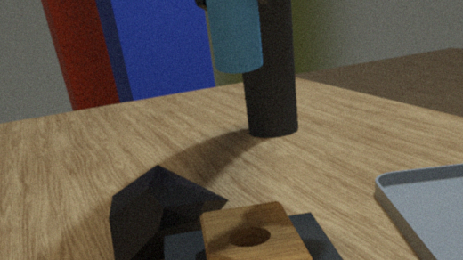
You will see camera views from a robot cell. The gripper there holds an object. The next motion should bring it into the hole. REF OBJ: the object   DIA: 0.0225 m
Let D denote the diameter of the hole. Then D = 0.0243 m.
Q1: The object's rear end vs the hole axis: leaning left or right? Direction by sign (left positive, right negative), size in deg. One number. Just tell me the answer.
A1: 0.0

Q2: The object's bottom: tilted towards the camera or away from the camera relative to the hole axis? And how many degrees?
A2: Away, 10.5 degrees

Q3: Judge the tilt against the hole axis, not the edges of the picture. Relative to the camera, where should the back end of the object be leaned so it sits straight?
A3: Away from the camera

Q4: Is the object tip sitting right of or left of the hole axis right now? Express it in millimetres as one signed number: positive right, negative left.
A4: 5.6

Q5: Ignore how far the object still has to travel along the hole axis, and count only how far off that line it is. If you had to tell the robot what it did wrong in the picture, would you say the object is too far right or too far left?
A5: I'd say it's too far right.

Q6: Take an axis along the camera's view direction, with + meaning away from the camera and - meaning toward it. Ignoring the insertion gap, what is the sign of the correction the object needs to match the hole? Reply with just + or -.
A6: -

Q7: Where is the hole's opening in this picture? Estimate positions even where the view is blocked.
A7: (249, 236)

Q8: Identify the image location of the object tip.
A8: (239, 64)

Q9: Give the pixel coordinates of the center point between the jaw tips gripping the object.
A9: (232, 4)

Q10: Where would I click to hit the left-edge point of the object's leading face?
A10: (215, 67)

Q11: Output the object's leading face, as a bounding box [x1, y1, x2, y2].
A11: [215, 57, 262, 73]

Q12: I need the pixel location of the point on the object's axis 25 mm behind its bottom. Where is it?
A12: (232, 7)

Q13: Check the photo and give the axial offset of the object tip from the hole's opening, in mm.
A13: 90.3 mm

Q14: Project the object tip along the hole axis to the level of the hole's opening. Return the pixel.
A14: (259, 233)
